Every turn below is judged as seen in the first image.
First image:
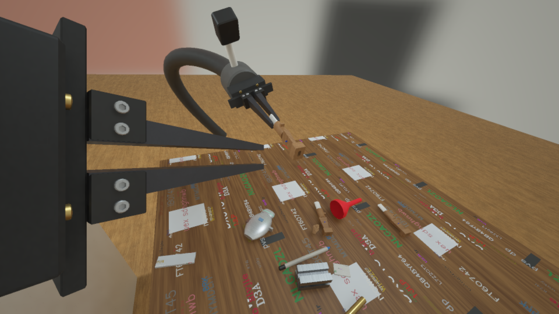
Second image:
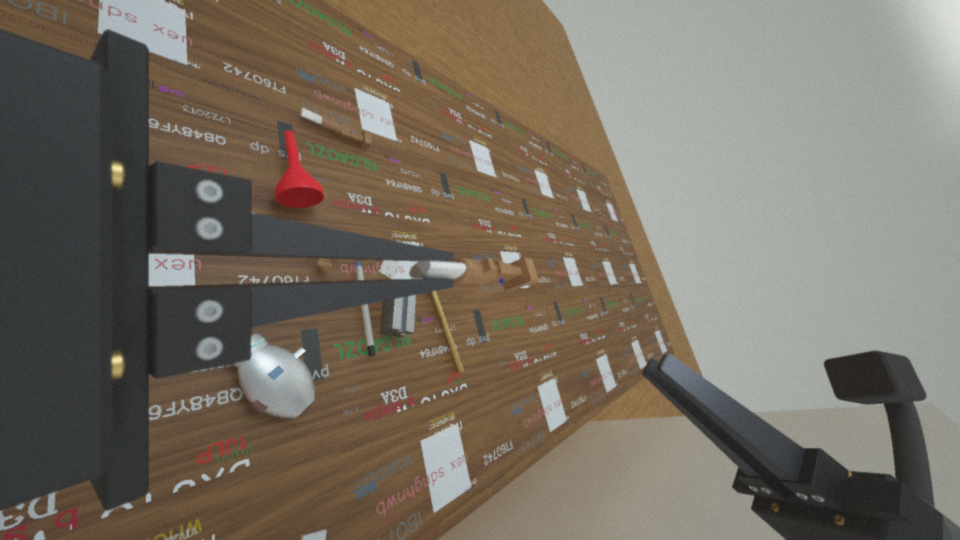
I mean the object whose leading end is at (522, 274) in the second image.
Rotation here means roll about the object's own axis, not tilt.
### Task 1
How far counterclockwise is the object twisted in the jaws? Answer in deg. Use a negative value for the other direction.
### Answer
-19.8
